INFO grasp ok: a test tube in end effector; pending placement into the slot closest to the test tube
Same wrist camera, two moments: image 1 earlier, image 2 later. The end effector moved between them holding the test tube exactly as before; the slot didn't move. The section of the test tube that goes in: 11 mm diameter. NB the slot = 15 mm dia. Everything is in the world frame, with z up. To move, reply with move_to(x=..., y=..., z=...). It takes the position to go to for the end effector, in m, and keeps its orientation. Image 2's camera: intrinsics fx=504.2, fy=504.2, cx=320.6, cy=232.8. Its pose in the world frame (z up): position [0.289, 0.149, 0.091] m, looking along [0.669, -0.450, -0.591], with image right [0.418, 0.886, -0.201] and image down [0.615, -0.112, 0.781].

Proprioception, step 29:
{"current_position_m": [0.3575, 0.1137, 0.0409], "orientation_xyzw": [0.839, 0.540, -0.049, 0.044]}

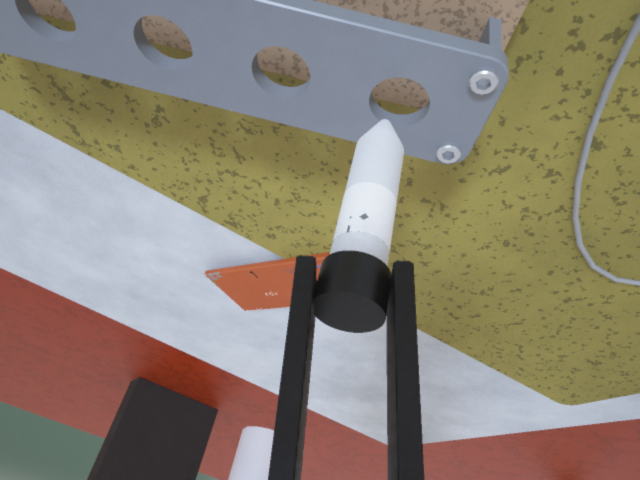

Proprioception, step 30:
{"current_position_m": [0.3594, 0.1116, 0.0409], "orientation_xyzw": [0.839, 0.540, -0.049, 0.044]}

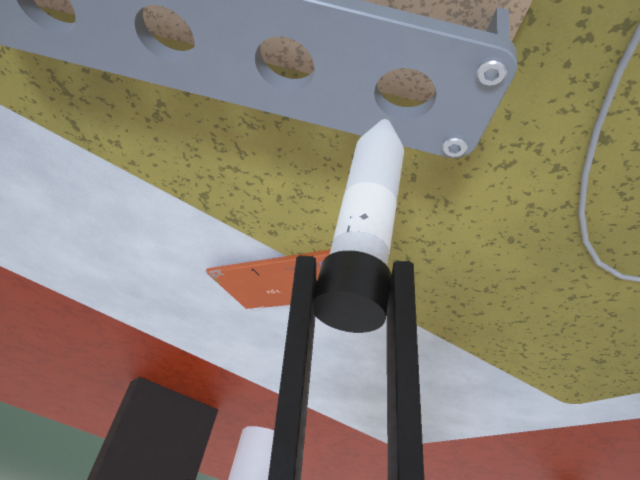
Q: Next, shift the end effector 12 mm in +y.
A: move_to(x=0.3594, y=0.1236, z=0.0409)
